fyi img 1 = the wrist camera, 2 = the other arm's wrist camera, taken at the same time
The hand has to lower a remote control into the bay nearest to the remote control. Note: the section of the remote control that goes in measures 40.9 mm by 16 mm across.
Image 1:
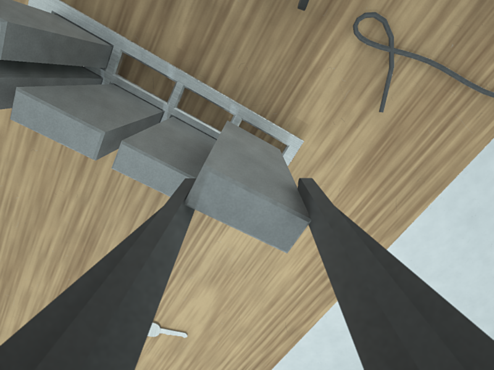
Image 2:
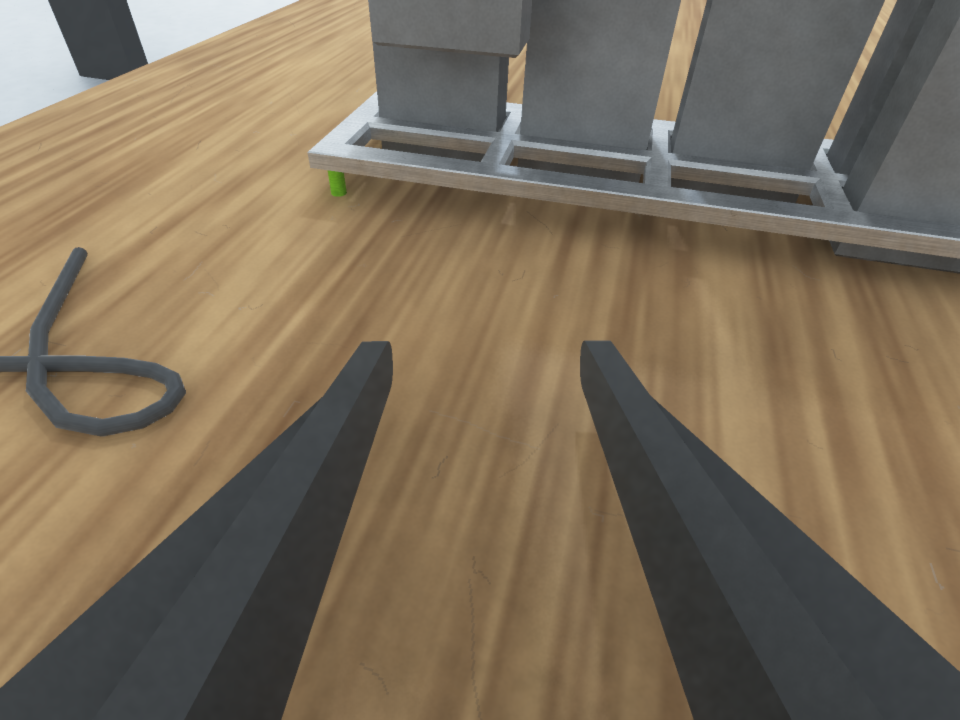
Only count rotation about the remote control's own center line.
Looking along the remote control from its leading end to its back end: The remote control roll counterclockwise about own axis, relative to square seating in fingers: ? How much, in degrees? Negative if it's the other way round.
+29
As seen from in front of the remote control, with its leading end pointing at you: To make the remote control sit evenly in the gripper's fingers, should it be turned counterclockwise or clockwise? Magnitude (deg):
clockwise, 29°
